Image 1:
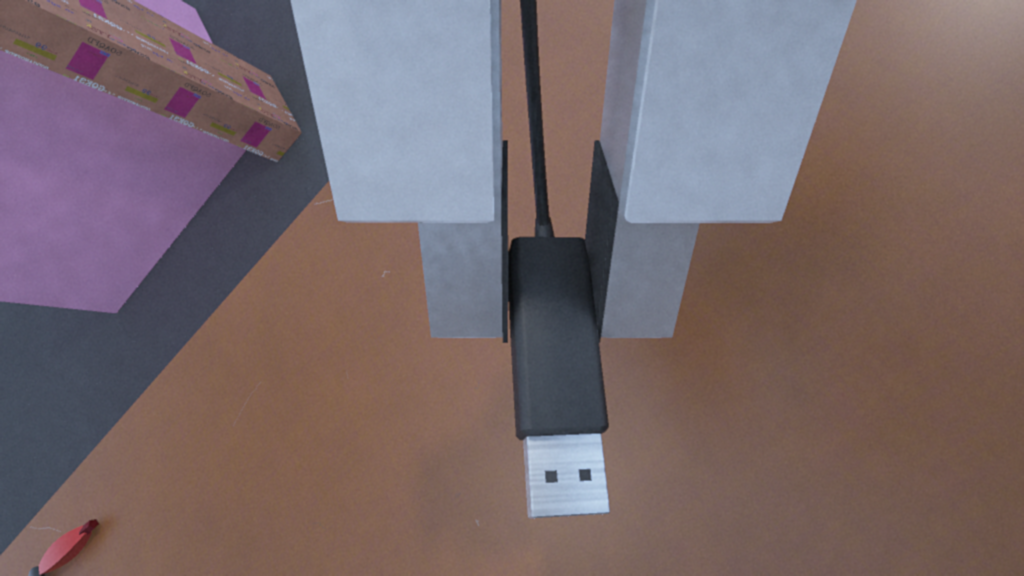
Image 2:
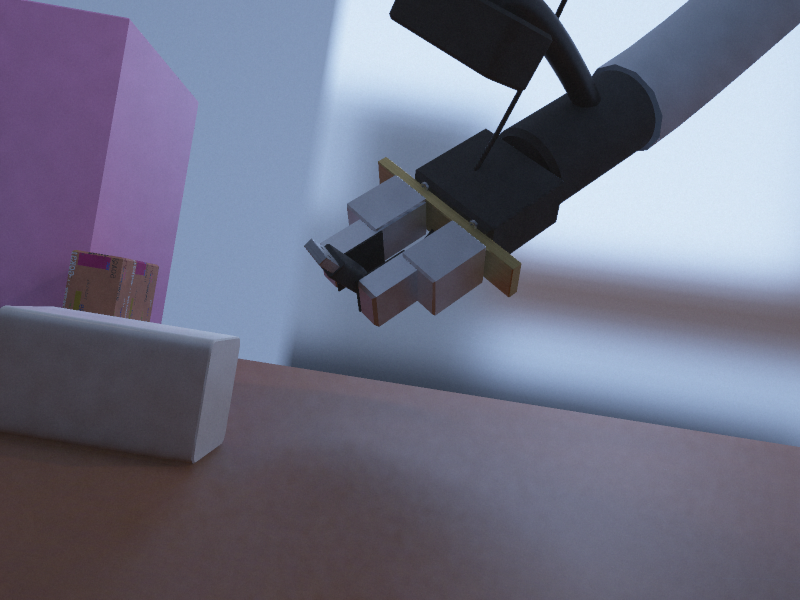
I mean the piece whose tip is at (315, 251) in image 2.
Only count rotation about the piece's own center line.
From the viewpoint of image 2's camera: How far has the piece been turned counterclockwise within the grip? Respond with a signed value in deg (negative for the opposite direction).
-7
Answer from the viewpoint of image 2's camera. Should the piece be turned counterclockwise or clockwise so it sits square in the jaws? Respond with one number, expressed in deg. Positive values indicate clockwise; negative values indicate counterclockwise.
-7
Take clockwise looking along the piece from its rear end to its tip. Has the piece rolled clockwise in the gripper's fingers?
no
